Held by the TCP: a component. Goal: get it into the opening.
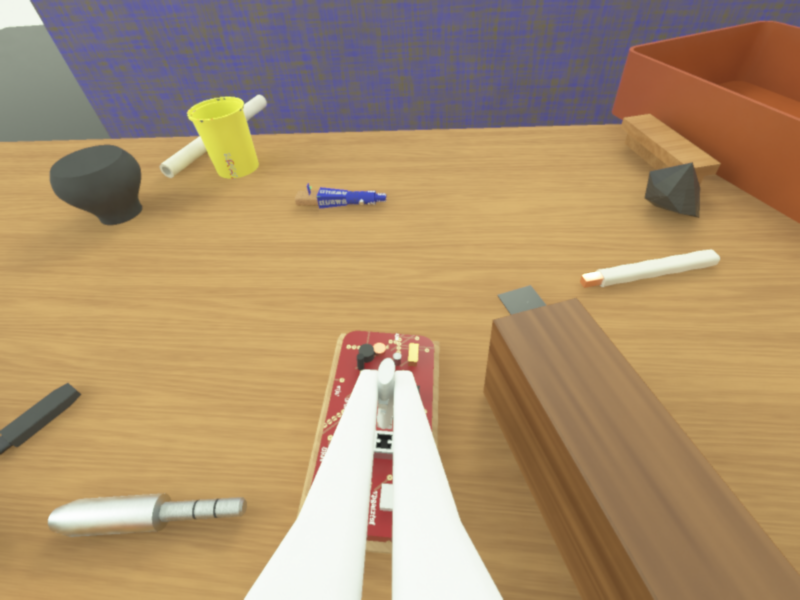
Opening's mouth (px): (384,441)
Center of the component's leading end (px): (385,421)
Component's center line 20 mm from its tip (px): (386,390)
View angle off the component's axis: 27°
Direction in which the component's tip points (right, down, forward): [-0.03, 0.68, 0.73]
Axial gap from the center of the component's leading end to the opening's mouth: 16.3 mm
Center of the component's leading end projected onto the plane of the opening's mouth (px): (385,443)
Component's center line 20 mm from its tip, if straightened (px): (385,390)
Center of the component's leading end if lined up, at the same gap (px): (384,420)

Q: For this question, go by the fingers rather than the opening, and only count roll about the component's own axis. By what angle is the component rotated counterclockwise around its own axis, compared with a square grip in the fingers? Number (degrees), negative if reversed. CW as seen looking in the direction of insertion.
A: -8

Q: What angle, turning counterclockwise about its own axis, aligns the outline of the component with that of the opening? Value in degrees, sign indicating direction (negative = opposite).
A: 4

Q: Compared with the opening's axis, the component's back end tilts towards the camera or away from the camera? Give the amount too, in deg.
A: 0°

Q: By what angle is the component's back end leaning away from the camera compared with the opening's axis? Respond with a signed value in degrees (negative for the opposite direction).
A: 0

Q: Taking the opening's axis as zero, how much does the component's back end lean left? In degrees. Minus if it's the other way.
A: 0
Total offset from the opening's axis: 0.8 mm
